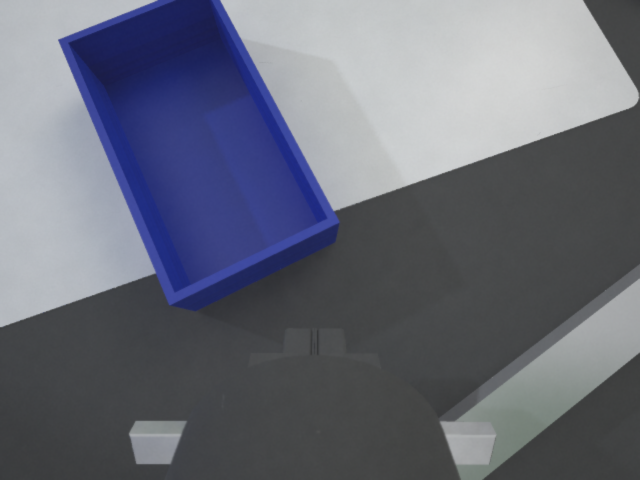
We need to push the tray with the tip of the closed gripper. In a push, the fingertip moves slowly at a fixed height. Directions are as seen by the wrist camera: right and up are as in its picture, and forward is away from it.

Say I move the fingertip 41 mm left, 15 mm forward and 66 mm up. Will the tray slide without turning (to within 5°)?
Yes.

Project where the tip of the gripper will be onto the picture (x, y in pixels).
(227, 190)
